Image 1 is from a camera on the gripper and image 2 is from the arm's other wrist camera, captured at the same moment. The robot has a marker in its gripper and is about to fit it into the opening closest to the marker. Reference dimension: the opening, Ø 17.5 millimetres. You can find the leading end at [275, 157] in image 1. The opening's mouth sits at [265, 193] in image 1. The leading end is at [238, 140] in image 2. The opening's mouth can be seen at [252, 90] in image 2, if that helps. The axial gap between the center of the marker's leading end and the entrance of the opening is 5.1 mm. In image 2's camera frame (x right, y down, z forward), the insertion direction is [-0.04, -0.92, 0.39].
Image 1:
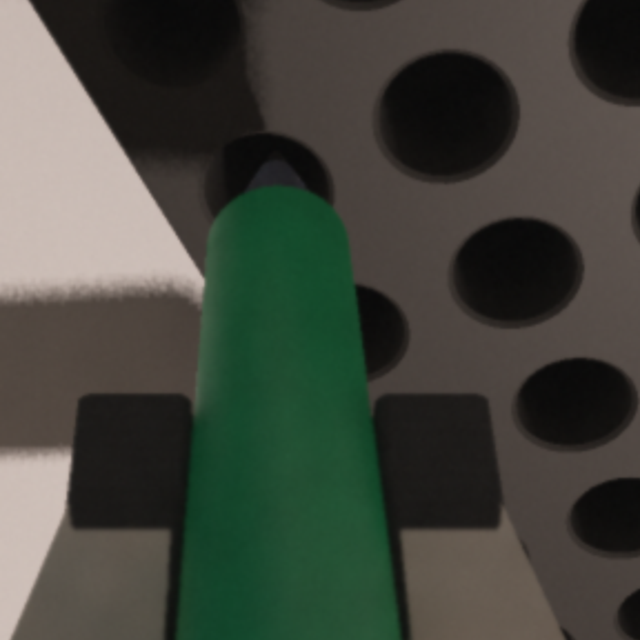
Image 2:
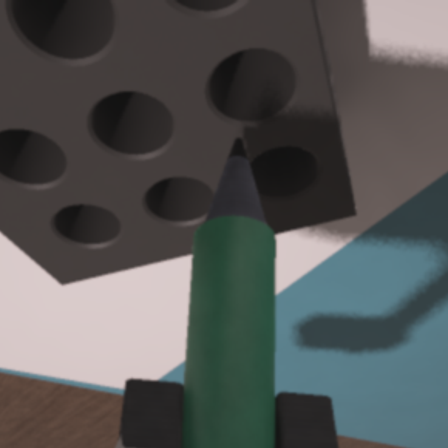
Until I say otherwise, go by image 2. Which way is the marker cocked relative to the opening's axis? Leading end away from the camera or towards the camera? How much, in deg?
1° towards
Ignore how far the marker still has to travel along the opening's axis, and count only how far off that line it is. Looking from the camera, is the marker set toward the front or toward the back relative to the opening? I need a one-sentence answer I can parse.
It is set toward the back.
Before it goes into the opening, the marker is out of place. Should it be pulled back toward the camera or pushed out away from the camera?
Pulled back
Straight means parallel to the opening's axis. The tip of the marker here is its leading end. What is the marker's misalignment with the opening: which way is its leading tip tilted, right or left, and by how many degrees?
Right, 5 degrees
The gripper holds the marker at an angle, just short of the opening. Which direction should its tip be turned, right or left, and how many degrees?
Left, 5 degrees
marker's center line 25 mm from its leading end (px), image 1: [278, 252]
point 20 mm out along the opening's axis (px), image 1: [252, 272]
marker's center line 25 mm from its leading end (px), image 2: [234, 242]
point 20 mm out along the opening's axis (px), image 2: [260, 169]
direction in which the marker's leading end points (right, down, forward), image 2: [0.04, -0.93, 0.36]
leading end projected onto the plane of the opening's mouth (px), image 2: [237, 122]
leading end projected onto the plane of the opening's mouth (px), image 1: [278, 139]
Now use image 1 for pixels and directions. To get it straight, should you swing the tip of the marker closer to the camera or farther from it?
closer
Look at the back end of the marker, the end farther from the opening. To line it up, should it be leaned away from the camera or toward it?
Away
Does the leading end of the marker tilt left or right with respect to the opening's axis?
left
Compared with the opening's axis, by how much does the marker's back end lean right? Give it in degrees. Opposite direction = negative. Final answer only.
4
